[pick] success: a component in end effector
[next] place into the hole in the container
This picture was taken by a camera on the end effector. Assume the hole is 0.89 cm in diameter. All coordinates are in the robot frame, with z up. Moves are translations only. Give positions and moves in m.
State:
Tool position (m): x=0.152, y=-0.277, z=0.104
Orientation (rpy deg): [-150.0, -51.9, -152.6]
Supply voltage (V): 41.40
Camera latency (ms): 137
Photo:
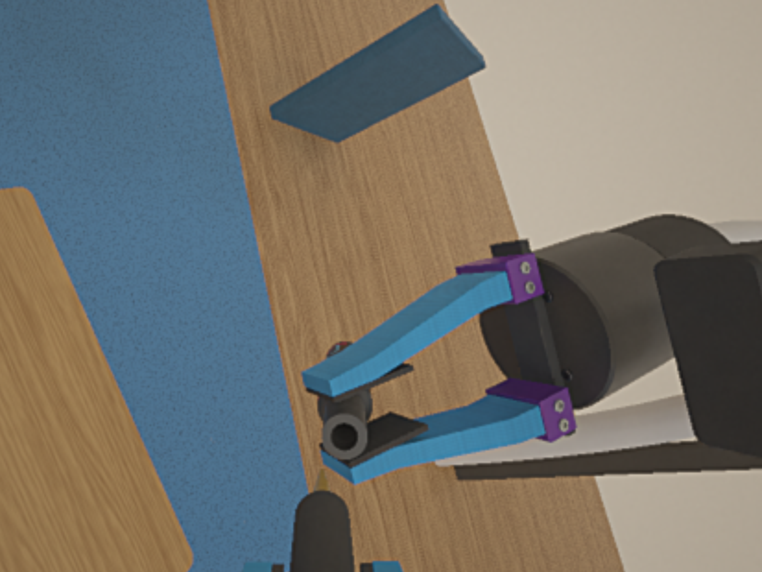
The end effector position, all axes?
x=0.152, y=-0.277, z=0.104
